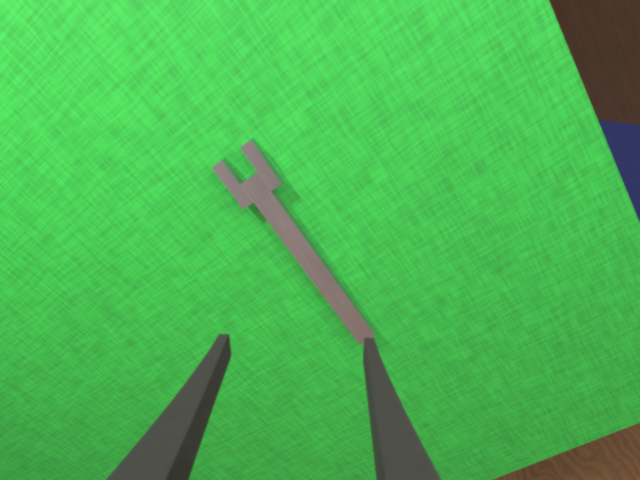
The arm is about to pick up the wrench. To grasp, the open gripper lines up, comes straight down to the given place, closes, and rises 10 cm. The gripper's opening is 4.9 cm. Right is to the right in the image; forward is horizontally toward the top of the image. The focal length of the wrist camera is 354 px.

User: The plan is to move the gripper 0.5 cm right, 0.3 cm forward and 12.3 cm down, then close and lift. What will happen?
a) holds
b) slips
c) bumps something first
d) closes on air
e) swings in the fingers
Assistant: c

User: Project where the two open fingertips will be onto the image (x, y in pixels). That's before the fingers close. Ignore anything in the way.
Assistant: (282, 219) and (354, 221)

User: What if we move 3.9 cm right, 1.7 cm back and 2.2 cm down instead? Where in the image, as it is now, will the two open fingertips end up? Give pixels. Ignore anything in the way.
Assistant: (335, 343) and (446, 346)

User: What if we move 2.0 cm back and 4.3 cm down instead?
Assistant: (256, 319) and (354, 322)
